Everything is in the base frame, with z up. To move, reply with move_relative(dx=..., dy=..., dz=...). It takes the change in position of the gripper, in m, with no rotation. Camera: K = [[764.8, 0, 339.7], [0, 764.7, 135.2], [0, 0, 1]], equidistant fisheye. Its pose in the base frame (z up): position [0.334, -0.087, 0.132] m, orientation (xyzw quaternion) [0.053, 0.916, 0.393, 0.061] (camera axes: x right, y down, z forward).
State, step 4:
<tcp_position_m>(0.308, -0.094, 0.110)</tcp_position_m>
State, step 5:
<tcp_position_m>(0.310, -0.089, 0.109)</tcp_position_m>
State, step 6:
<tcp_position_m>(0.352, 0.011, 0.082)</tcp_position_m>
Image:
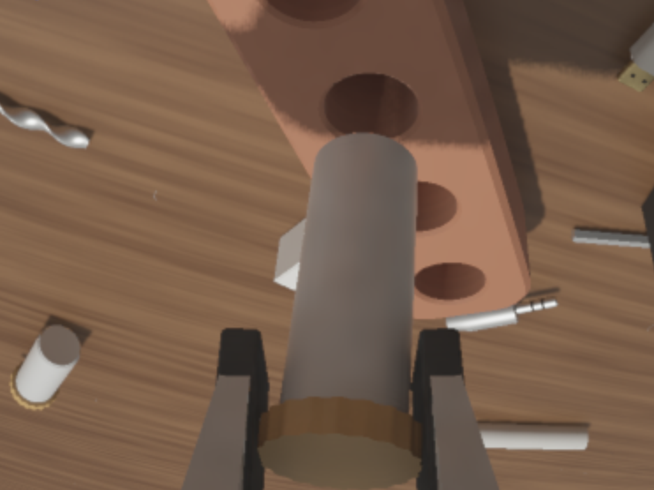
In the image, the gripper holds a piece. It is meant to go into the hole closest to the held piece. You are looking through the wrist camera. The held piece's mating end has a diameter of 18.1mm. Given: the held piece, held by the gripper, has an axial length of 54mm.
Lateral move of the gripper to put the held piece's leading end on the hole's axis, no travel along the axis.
move_relative(dx=0.001, dy=0.005, dz=0.000)
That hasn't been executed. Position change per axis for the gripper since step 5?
(0.042, 0.100, -0.027)
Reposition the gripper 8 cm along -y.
move_relative(dx=0.000, dy=-0.080, dz=0.000)
